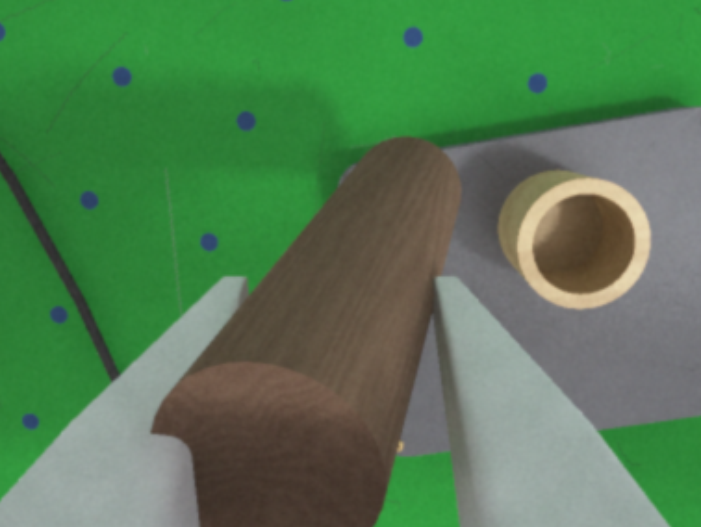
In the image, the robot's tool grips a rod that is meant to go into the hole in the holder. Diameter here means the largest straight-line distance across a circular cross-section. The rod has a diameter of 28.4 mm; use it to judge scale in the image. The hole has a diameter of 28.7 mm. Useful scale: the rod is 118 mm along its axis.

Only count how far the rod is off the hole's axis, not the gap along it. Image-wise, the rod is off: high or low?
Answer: High

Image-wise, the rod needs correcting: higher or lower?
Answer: Lower

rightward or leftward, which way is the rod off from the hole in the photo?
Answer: leftward

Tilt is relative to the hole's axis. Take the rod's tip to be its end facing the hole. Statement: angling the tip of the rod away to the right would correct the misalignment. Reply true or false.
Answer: false

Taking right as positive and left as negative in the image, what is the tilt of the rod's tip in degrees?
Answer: 9°

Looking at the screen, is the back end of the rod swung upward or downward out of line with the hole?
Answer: downward

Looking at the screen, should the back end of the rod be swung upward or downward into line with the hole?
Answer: upward
